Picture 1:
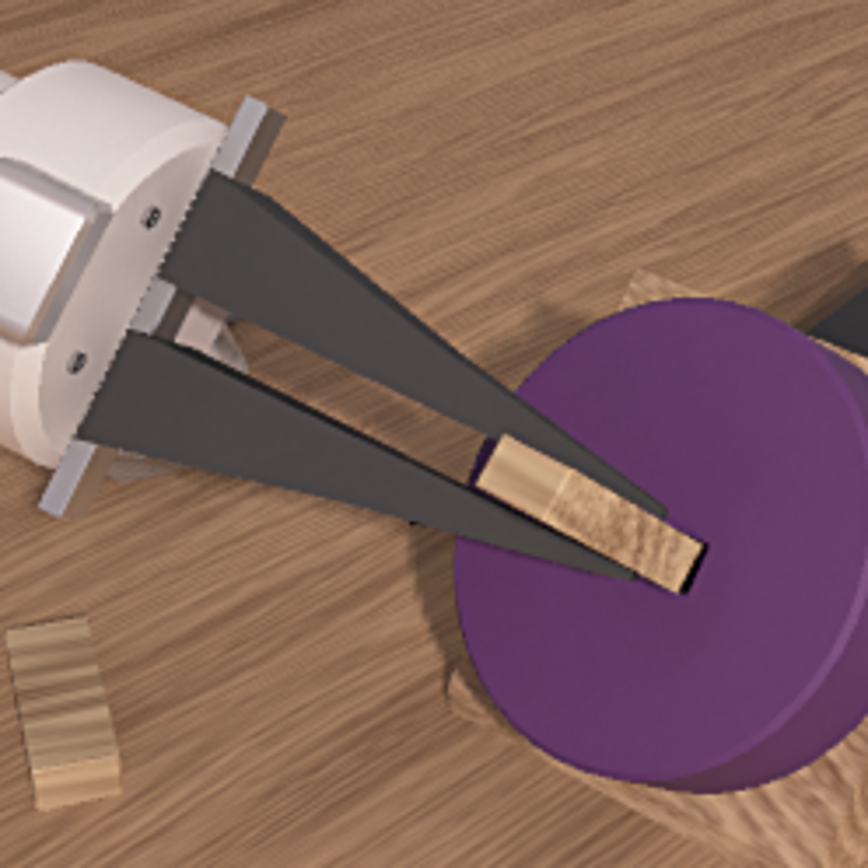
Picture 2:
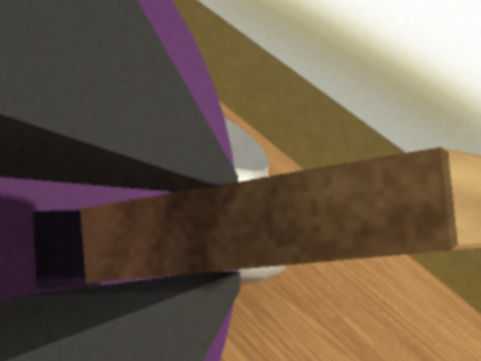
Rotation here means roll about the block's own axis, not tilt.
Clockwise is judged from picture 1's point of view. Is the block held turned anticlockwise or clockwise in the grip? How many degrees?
0 deg
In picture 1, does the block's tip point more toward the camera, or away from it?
Away
